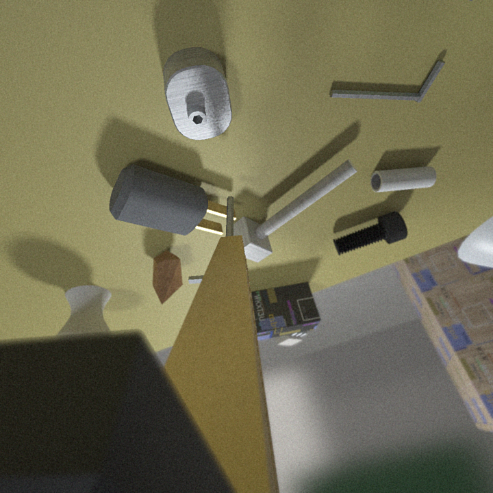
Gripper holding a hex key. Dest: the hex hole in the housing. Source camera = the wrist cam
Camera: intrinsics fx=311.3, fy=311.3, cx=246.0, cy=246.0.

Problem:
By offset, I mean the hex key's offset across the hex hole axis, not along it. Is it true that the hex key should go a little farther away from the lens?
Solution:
No

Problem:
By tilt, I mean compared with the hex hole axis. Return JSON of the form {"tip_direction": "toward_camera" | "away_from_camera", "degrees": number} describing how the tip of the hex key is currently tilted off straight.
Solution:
{"tip_direction": "away_from_camera", "degrees": 5}

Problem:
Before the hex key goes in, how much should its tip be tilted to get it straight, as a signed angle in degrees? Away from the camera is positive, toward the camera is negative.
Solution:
-5°

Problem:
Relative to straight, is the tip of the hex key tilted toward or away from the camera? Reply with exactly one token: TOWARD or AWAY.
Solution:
AWAY

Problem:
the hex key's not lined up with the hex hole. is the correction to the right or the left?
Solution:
to the left

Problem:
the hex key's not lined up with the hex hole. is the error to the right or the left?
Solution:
to the right

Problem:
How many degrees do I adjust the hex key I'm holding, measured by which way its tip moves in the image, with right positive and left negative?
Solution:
-10°

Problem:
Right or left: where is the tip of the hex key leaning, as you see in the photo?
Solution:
right

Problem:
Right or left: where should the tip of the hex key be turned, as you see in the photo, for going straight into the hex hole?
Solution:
left
